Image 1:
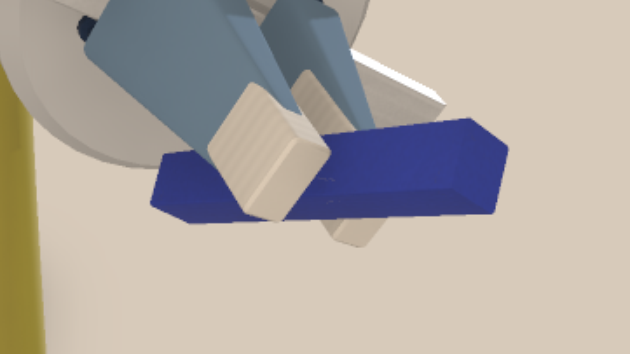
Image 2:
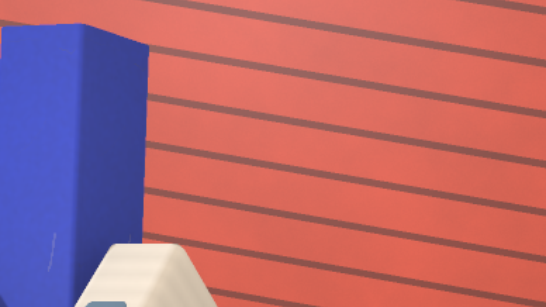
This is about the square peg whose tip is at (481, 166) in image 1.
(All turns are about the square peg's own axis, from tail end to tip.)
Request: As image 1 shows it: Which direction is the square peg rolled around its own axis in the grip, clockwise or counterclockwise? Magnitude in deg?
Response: clockwise, 8°
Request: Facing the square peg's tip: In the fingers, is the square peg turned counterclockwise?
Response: no
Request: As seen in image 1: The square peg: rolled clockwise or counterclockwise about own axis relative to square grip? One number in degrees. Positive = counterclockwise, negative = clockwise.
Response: -8
